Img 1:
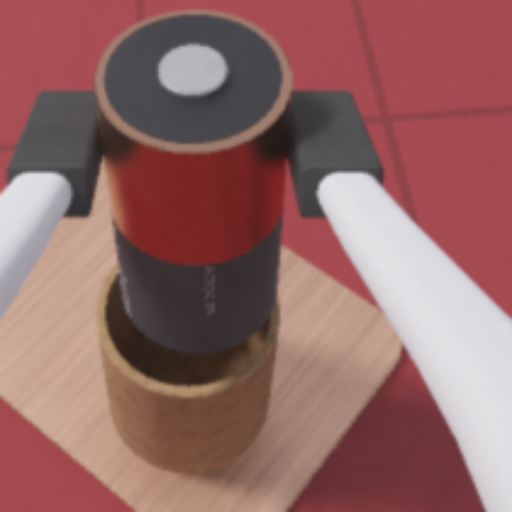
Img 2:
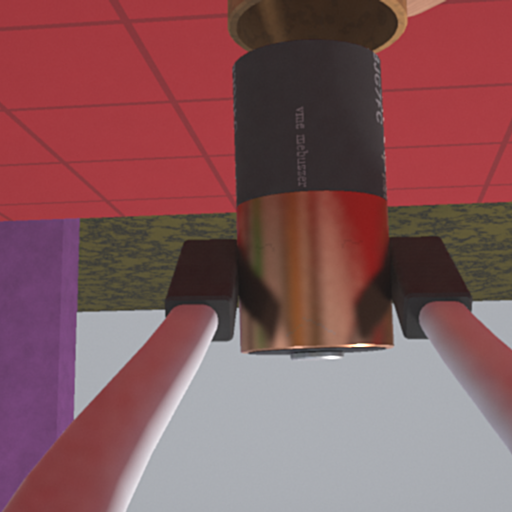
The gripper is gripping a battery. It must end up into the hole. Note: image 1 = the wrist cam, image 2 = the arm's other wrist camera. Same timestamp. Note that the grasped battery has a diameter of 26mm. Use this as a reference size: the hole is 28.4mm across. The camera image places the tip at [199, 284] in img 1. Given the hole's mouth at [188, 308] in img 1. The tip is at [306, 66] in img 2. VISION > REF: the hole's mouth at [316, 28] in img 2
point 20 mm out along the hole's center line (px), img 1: [187, 247]
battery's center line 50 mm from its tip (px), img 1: [192, 75]
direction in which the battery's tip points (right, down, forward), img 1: [0.02, 0.66, 0.75]
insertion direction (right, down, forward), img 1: [0.00, 0.62, 0.79]
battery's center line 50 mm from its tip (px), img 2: [317, 351]
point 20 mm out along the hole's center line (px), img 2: [319, 137]
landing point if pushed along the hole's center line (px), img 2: [305, 31]
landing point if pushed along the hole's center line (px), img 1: [199, 303]
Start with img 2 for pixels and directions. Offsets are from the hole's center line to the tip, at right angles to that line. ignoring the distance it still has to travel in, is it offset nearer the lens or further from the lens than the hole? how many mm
further from the lens, 0.9 mm
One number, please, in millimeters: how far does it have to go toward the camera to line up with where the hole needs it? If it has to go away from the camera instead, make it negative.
+0.9 mm
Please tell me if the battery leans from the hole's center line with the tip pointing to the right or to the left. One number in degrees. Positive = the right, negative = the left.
-1
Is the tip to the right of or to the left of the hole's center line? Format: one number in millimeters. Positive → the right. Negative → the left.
-2.0
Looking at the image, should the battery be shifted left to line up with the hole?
No
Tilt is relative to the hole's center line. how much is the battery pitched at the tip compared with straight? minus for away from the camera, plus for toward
+4°
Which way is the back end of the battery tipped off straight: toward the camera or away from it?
The back end is tipped away from the camera.
